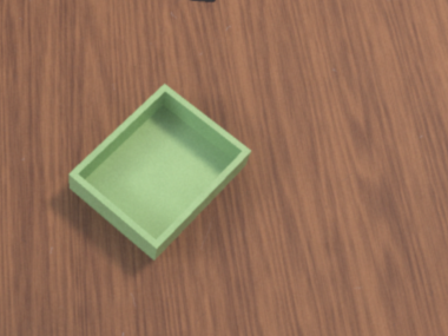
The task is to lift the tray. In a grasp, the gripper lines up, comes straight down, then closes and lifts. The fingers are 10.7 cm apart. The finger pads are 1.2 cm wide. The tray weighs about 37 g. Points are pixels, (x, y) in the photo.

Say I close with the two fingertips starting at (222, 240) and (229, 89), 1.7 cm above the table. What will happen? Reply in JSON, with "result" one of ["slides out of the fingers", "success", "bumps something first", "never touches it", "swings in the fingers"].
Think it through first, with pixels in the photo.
Way in: clear.
The fingers overlap it by 0.3 cm from their tips.
They meet a corner or a slope.
That's too steep for friction to hold.
Answer: {"result": "slides out of the fingers"}
